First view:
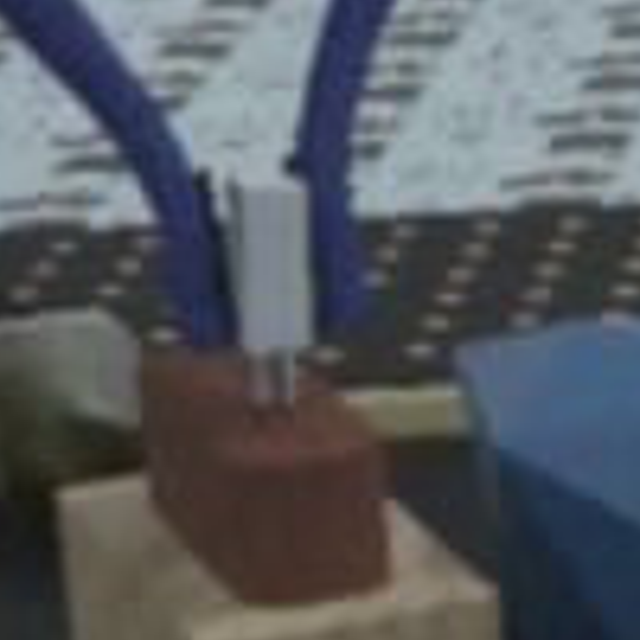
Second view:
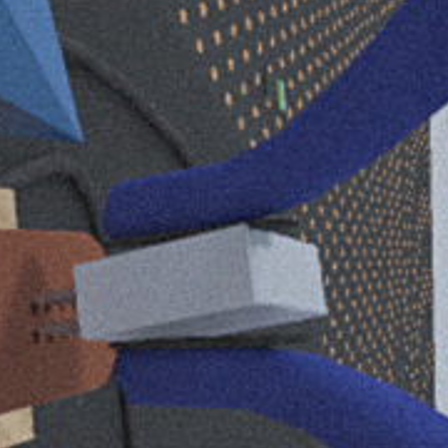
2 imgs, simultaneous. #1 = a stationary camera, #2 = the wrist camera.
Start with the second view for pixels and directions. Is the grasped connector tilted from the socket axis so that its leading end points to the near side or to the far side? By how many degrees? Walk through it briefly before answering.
If it were straight, the grasped connector would be seen about 63° from end-on
It's seen about 56° from end-on
Its back end leans 63 - 56 = 7° to the near side, so its leading end points to the far side
So: far side, 7 degrees
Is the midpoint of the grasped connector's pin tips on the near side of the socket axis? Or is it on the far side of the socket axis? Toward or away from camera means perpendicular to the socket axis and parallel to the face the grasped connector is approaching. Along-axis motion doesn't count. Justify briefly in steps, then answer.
The second view: leading end at x=75, y=318, socket at x=63, y=318
The first view: leading end at x=269, y=395, socket at x=277, y=424
Let g be the gap along the axis, d the offset away from the second view's camera, and s the offset downward in the second view
s ≈ 0.0 mm
In the second view it looks 1.4 mm out along the axis: 0.89 g + 0.46 d = 1.4
In the first view it looks 4.0 mm out along the axis: 0.96 g - 0.28 d - 0.06 s = 4.0
Solving: g = 3.2 mm, d = -3.2 mm
So: near side
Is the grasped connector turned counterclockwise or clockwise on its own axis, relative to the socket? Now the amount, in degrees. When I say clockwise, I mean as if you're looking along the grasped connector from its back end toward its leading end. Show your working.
Across its leading end, its midline runs from x=73, y=299 to x=77, y=336
Matched to the socket, that would run from x=71, y=299 to x=78, y=336
So it's rolled about 7° clockwise
So: clockwise, 7 degrees
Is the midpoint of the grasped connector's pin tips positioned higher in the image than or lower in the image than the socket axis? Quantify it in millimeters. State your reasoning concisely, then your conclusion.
Leading end at x=75, y=318, socket at x=63, y=318
Gap along the axis ≈ 3.2 mm
Pushed straight in, it lands at x=51, y=319
Its miss has a component of 0.2 px toward the bottom of the picture
Scale that way ≈ 8.2 px/mm
Offset = 0.2 / 8.2 = 0.0 mm
So: 0.0 mm
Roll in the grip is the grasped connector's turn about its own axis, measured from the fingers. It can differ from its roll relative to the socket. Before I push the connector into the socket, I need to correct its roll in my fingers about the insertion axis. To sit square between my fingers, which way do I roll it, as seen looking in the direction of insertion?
Counterclockwise
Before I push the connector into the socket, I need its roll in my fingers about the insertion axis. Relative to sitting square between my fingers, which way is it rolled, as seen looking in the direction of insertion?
Clockwise
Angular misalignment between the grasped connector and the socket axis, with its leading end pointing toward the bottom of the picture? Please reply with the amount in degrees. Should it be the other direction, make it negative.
+7
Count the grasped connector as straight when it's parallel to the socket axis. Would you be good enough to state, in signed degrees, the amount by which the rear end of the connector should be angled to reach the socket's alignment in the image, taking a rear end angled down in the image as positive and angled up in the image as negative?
+7°
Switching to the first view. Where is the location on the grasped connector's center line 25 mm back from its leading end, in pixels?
x=266, y=202
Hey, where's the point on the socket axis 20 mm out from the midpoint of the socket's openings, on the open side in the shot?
x=262, y=276
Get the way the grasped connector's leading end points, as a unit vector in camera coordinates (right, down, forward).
[0.00, 1.00, 0.09]
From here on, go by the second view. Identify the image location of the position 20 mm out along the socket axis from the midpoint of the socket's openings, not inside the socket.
x=217, y=307
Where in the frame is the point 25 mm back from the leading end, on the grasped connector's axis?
x=265, y=277
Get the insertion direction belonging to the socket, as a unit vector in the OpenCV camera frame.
[-0.92, 0.07, 0.38]
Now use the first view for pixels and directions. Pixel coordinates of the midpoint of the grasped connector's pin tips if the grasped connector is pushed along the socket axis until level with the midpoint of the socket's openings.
x=271, y=418
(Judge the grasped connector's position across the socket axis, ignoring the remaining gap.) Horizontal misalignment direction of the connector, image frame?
left
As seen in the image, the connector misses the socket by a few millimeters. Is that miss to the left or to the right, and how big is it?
To the left, 0.7 mm
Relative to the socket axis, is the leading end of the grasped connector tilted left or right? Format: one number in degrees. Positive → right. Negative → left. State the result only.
-5
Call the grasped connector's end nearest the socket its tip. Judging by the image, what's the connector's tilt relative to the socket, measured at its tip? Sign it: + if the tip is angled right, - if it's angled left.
-5°
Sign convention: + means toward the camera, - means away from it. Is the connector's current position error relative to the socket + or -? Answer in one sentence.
The error is -.
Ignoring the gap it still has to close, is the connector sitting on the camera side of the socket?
No
